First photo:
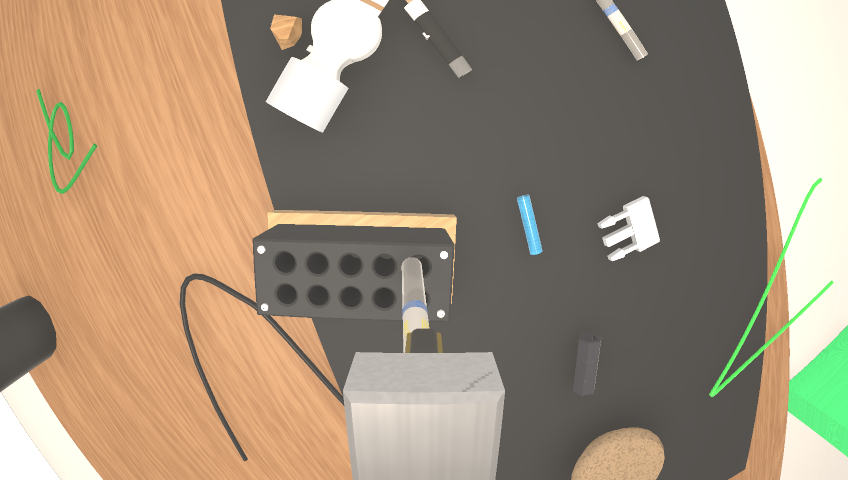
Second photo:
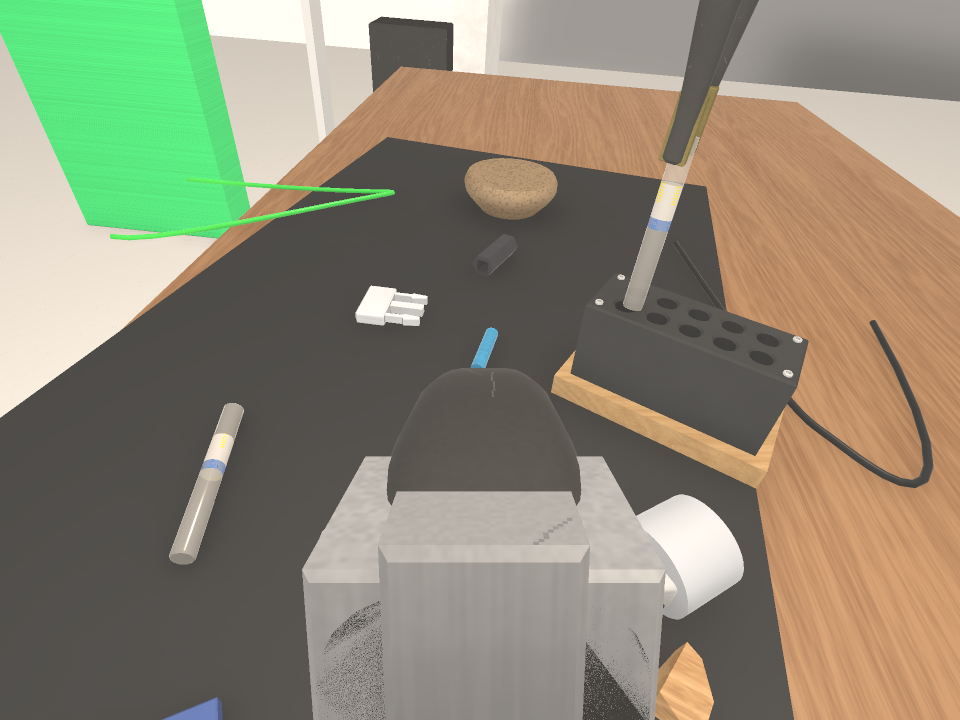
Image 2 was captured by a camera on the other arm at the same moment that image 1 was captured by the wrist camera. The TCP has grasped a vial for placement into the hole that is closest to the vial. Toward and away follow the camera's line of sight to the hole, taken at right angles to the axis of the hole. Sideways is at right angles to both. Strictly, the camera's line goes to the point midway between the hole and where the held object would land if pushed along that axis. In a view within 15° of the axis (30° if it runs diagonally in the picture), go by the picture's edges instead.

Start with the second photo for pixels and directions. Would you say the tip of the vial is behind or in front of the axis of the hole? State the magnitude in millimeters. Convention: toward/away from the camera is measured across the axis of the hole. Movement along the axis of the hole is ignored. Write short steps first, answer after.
The second photo: leading end at [632, 307], hole at [625, 305]
The first photo: leading end at [411, 265], hole at [418, 267]
Let g be the gap along the axis, d the offset away from the second photo's camera, and s the offset to the right in the second photo
s ≈ 3.5 mm
In the second photo it looks -0.1 mm out along the axis: 0.85 g + 0.53 d = -0.1
In the first photo it looks -1.5 mm out along the axis: 0.26 g + 0.97 d + 0.02 s = -1.5
Solving: g = 1.1 mm, d = -1.9 mm
Answer: In front, 1.9 mm
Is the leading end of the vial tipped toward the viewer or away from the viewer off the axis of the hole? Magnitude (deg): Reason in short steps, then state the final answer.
If it were straight, the vial would be seen about 58° from end-on
It's seen about 69° from end-on
Its tail end leans 69 - 58 = 11° away from the viewer, so its leading end points toward the viewer
Answer: Toward, 11°
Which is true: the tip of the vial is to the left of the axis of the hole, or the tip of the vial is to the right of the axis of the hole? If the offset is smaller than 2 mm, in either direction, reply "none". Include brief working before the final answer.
Leading end at [632, 307], hole at [625, 305]
Gap along the axis ≈ 1.1 mm
Pushed straight in, it lands at [631, 308]
Its miss has a component of 6.6 px to the right
Scale that way ≈ 1.88 px/mm
Offset = 6.6 / 1.88 = 3.5 mm
Answer: Right
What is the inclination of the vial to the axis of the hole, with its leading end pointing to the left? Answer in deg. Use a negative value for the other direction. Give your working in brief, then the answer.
Leading end at [632, 307]
50 mm back along its center line: [661, 216]
If it were straight, that would be at [656, 222]
The difference has a component of 3.1 px to the right
At about 2.11 px/mm, that's 3.1 / 2.11 = 1.5 mm
Its tail end leans asin(1.5 / 50) = 2° that way, so its leading end points to the left
Answer: +2
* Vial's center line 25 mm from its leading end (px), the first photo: [413, 289]
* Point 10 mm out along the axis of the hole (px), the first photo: [419, 272]
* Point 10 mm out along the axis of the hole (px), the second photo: [630, 290]
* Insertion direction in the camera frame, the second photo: [-0.06, 0.77, 0.63]
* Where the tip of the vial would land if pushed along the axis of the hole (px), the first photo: [411, 265]
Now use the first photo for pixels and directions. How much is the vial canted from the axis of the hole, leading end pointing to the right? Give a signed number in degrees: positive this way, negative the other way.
0
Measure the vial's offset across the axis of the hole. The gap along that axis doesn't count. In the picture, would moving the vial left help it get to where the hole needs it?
No
